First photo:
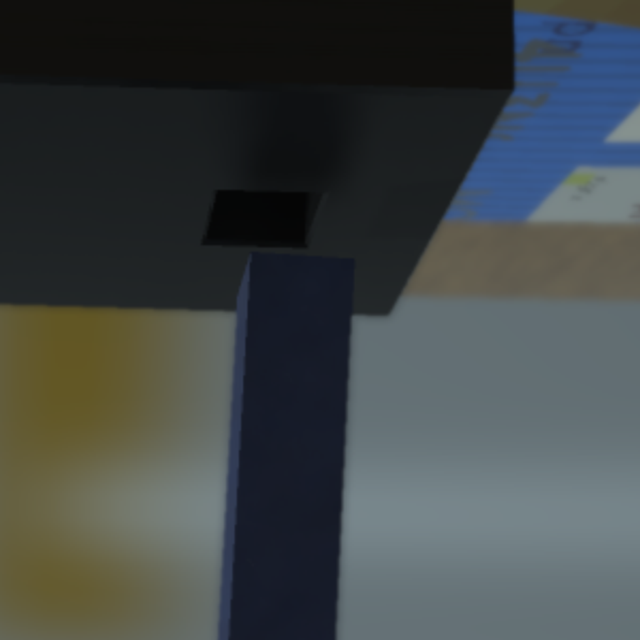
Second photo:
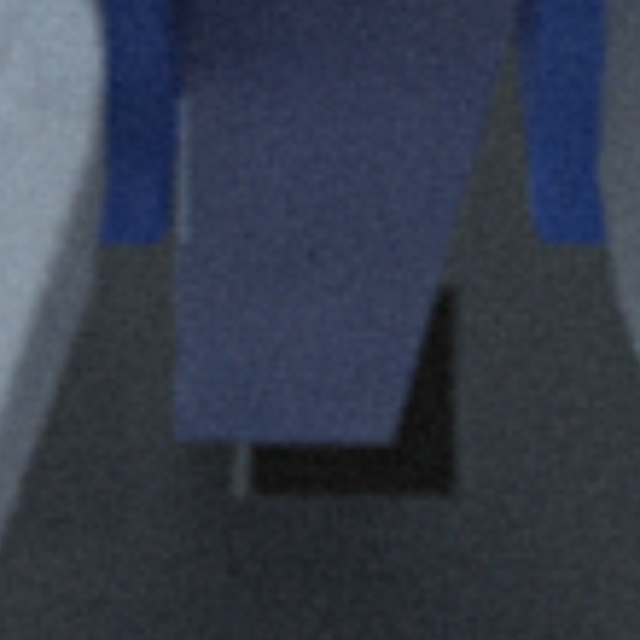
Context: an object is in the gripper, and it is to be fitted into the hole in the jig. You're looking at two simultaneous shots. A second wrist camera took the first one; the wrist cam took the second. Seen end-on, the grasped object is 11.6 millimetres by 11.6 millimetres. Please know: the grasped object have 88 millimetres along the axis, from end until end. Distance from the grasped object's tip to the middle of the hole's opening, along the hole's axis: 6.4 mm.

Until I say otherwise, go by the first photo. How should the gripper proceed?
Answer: Swing the object's back end 2 degrees to the right, pivoting on its leading end. Move the object 3.6 mm to the left and 1.8 mm nearer to the camera. Then slide it straight in.
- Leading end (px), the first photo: (293, 279)
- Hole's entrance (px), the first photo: (262, 220)
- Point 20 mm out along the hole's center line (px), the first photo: (260, 387)
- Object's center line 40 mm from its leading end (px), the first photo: (275, 619)
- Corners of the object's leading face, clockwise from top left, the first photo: (250, 251), (355, 258), (334, 304), (236, 298)
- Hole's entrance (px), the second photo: (352, 392)
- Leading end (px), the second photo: (283, 339)
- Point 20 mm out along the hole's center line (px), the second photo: (360, 289)
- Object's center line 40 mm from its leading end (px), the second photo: (321, 83)
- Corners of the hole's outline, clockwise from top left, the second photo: (248, 292), (455, 293), (458, 492), (245, 491)
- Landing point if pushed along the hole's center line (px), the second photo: (283, 371)
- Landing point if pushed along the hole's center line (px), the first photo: (294, 226)
